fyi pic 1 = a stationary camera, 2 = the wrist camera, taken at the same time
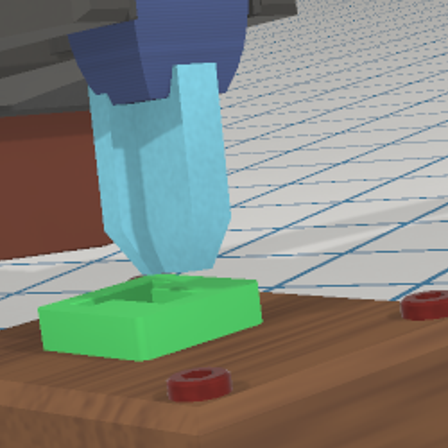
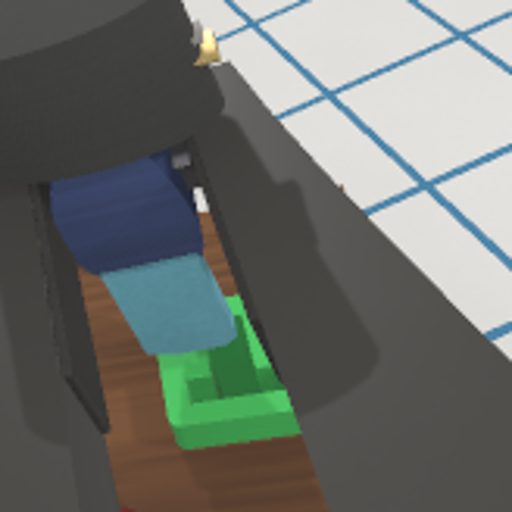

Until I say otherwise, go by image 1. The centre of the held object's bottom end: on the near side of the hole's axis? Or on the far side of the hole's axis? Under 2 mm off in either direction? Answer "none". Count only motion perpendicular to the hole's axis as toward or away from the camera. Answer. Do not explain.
none

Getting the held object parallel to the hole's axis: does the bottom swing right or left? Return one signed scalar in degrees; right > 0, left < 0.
2

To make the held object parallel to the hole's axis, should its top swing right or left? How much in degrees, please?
2 degrees left

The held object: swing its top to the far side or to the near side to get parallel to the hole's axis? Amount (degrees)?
7 degrees to the near side

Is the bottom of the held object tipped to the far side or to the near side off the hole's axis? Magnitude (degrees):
7 degrees to the near side
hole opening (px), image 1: (146, 294)
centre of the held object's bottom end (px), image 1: (183, 271)
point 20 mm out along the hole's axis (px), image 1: (119, 101)
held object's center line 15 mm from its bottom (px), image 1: (168, 124)
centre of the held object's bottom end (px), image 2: (197, 328)
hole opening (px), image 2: (228, 355)
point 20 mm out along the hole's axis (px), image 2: (193, 243)
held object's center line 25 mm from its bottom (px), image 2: (130, 204)
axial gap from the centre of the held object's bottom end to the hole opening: 2.0 mm
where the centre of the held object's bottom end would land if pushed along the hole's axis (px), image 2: (200, 338)
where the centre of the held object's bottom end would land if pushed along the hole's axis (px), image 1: (186, 289)

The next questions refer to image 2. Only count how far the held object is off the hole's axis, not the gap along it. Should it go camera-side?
Yes.

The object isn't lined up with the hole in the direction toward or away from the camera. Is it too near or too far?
Too far

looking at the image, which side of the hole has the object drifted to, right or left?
left

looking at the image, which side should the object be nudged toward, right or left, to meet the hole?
right

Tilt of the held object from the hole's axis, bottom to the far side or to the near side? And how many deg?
4 degrees to the far side

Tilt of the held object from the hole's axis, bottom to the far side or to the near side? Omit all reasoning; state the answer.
far side
